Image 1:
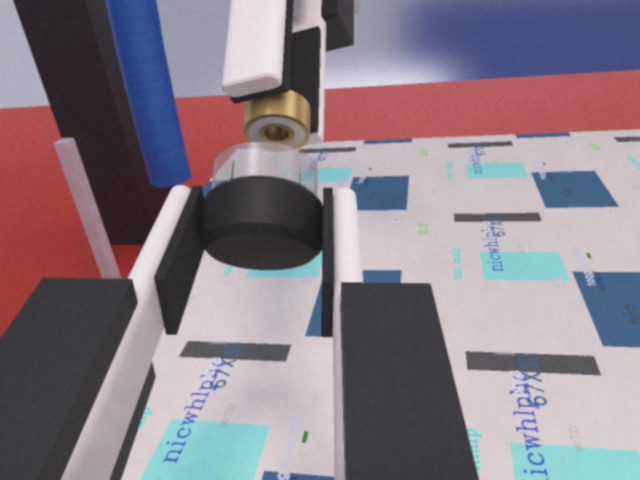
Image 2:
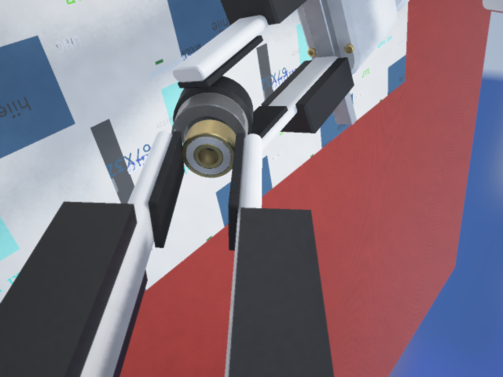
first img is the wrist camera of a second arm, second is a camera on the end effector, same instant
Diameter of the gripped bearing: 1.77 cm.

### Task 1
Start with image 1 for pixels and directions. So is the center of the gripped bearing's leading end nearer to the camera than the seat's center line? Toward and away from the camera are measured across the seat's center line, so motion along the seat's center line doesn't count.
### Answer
yes
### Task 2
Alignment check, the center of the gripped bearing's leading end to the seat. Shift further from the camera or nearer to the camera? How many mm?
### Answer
further, 3.6 mm
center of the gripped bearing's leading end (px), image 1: (276, 134)
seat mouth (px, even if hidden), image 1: (266, 168)
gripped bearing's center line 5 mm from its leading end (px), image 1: (277, 118)
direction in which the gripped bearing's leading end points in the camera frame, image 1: [-0.01, 0.91, -0.41]
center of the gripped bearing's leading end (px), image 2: (212, 142)
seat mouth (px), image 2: (209, 138)
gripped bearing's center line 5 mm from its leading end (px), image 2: (209, 151)
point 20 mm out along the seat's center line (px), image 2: (201, 170)
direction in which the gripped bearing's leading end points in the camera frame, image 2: [0.06, -0.61, 0.79]
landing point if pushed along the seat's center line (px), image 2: (214, 130)
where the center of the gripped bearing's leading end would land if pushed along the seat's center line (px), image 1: (275, 162)
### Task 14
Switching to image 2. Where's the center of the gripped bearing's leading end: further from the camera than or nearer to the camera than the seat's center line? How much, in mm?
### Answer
nearer, 4.0 mm
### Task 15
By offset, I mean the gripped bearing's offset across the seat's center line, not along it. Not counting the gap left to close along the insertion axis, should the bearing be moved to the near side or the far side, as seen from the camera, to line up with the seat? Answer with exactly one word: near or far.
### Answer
far
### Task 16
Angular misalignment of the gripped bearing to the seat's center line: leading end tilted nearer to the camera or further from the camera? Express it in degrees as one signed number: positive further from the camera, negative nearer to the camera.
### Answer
-1
